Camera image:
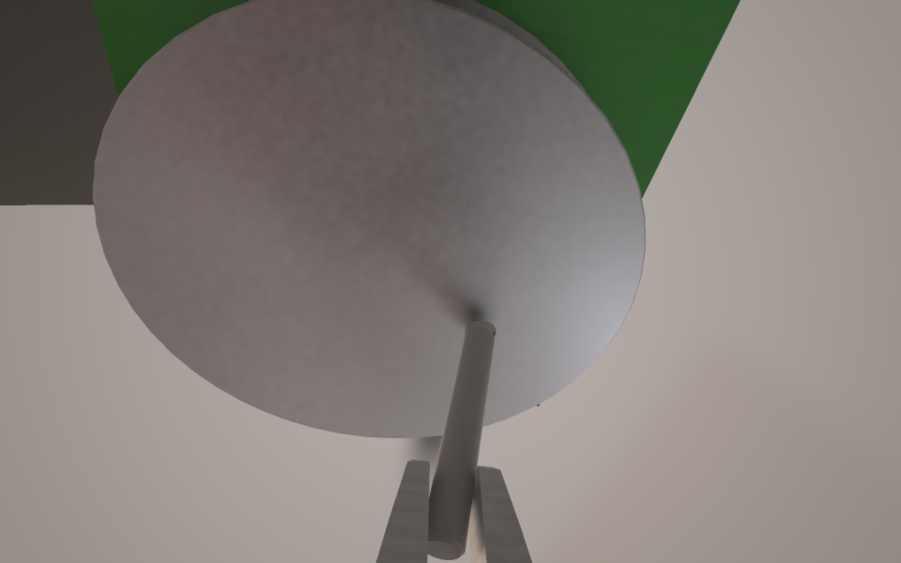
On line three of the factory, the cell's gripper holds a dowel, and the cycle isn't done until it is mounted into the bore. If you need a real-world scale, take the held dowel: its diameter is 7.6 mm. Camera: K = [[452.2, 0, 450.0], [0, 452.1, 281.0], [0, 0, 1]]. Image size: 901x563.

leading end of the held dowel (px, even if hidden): (479, 336)
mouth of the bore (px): (480, 332)
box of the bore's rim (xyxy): [464, 320, 496, 343]
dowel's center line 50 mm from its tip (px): (442, 545)
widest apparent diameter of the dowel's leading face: 25 px
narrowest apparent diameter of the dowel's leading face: 19 px
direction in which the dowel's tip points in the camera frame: [0.17, -0.58, 0.79]
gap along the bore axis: 3.0 mm
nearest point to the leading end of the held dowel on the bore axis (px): (481, 340)
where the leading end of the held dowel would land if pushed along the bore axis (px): (479, 328)
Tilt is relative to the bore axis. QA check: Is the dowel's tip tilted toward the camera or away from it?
The tip is tilted 3° away from the camera.
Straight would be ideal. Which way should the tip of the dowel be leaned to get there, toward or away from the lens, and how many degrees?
Toward the lens, 3°
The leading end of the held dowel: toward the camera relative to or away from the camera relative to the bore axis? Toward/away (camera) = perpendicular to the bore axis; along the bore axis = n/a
toward
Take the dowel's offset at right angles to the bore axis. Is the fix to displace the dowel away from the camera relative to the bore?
Yes
